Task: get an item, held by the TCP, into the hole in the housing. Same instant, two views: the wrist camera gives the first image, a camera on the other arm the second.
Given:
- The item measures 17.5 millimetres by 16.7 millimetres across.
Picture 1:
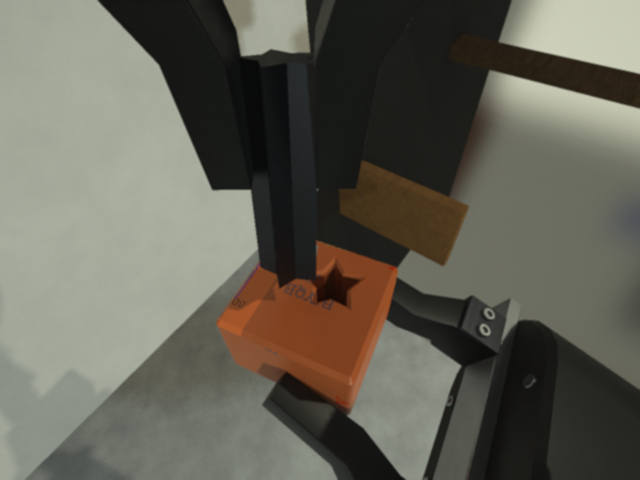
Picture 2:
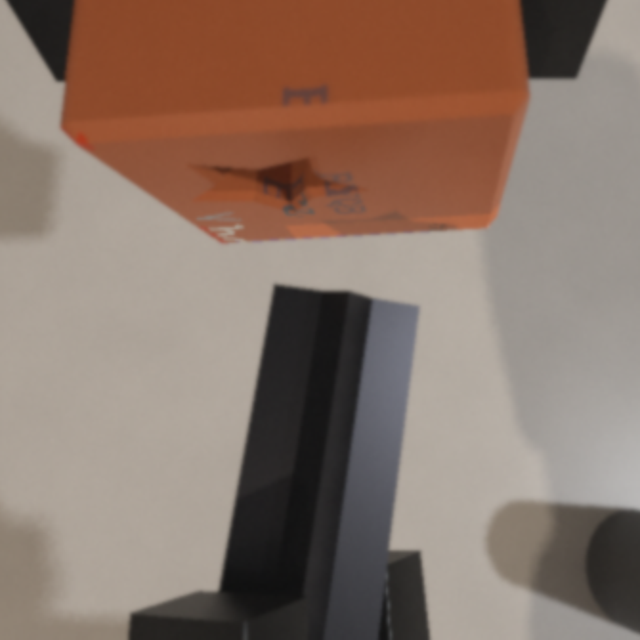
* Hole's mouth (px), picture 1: (332, 283)
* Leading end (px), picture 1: (291, 267)
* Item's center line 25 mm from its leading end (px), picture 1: (287, 194)
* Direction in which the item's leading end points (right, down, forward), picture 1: [-0.01, 0.79, 0.61]
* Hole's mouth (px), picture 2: (272, 187)
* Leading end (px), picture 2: (346, 296)
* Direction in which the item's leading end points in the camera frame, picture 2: [0.14, -0.96, 0.24]
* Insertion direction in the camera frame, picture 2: [-0.04, -0.95, 0.31]
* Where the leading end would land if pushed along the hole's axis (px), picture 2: (344, 208)
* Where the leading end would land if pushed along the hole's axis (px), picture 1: (294, 288)
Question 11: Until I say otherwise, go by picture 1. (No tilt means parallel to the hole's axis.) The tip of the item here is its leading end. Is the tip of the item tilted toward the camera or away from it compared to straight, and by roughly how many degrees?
Toward the camera, 11°
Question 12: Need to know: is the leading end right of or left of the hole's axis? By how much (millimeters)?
12.4 mm left
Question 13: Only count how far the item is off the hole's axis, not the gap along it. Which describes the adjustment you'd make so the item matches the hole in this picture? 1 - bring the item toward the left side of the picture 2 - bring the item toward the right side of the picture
2
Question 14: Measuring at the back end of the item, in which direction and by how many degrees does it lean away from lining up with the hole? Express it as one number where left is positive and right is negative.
-3°
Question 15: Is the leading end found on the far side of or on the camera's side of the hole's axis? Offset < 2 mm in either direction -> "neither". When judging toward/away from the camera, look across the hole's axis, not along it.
neither
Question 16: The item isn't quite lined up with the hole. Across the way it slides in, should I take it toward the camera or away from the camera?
away
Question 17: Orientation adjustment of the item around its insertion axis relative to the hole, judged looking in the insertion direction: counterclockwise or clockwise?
clockwise
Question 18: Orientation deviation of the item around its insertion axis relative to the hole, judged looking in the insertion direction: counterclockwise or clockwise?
counterclockwise
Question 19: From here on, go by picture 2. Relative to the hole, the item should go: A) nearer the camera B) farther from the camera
A
